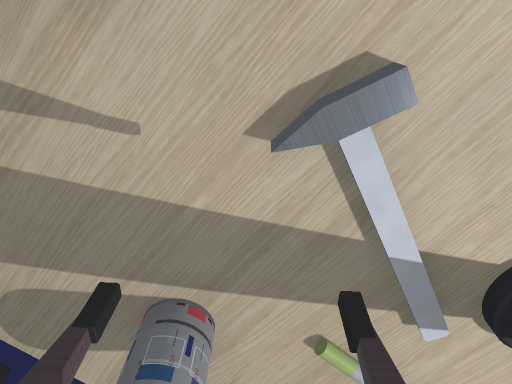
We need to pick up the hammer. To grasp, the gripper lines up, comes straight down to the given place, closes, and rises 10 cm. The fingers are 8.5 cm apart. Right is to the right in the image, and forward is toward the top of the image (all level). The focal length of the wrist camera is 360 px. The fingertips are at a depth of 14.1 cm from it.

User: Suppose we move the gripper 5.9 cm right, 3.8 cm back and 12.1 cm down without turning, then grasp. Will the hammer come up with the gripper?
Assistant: No

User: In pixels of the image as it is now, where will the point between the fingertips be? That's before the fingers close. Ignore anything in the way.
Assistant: (325, 221)

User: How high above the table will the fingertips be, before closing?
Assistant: 1.1 cm

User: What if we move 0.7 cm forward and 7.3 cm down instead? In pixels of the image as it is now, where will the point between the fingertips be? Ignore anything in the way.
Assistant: (240, 194)

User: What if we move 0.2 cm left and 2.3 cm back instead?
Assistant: (225, 335)
